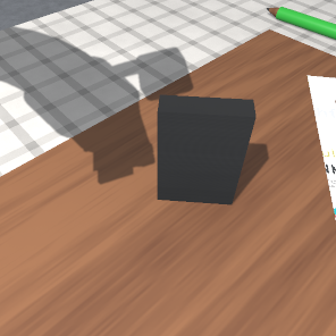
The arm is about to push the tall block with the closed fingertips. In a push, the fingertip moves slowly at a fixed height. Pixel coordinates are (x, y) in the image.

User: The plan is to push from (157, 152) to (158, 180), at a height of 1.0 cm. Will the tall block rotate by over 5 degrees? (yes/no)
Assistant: yes
